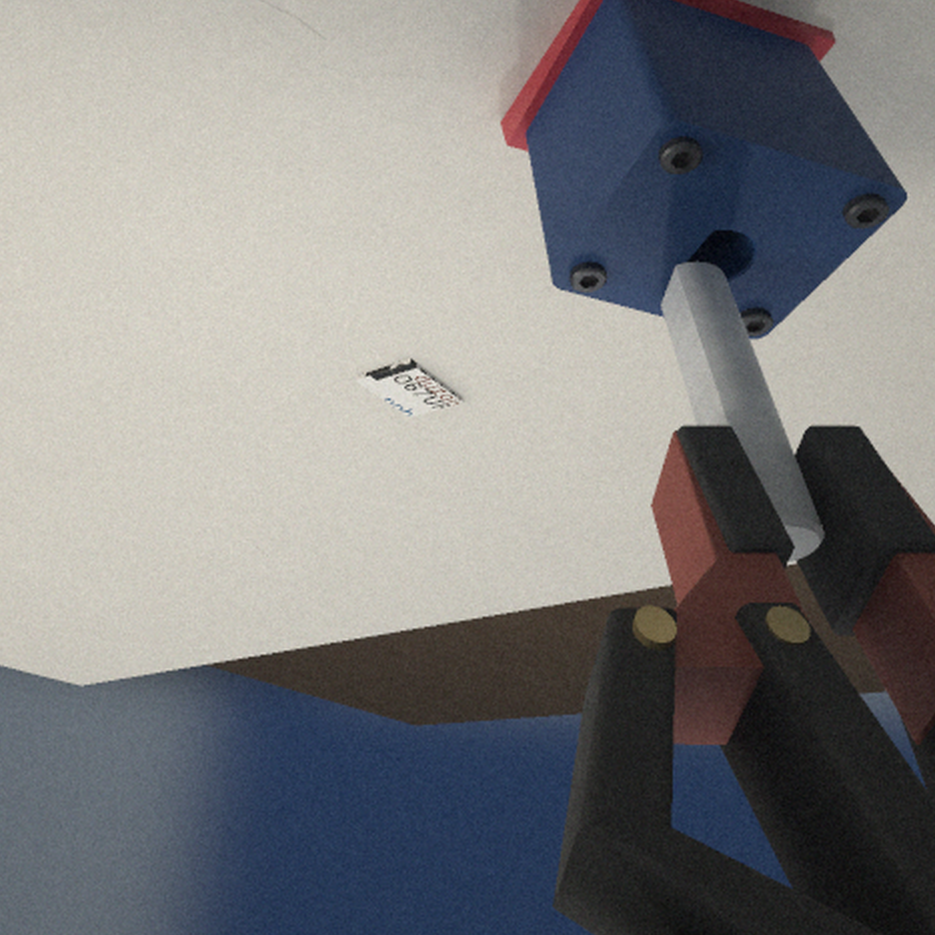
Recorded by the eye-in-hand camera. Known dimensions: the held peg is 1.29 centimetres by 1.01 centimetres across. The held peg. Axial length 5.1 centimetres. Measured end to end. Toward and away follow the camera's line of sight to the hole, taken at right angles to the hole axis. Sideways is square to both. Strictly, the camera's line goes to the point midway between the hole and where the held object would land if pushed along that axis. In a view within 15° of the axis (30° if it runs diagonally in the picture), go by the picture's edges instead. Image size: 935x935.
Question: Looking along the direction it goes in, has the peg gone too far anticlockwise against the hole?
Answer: Yes

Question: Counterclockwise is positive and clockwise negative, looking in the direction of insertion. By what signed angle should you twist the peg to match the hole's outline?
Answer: -18°

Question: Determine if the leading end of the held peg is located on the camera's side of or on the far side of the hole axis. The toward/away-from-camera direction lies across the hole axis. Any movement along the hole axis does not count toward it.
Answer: far side

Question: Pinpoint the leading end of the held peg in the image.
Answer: (687, 283)

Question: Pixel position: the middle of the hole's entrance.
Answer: (715, 258)

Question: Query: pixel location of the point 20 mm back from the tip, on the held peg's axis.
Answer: (716, 370)

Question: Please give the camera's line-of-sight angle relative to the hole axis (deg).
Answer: 48

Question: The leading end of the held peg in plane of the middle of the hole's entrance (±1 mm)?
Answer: yes

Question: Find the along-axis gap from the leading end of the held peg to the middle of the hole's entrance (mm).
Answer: 0.2

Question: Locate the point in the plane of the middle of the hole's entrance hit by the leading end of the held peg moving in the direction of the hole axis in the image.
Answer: (687, 282)

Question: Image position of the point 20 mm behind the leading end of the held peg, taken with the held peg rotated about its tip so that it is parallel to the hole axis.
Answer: (716, 370)

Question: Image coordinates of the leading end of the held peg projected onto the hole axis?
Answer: (715, 259)
